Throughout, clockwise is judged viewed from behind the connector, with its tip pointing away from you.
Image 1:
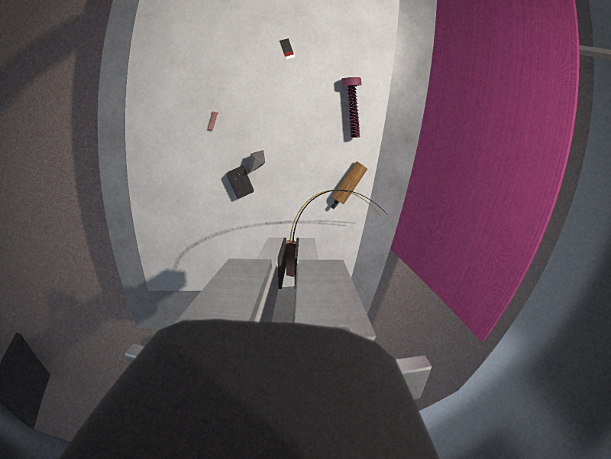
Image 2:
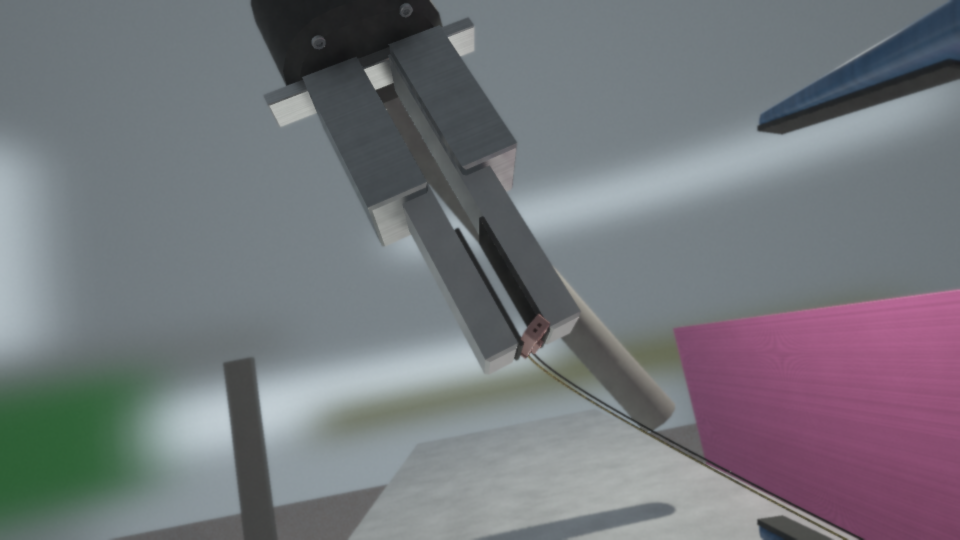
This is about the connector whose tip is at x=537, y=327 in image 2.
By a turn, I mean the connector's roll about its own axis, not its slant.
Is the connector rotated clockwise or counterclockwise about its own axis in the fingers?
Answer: Clockwise
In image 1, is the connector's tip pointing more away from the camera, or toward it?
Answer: Away
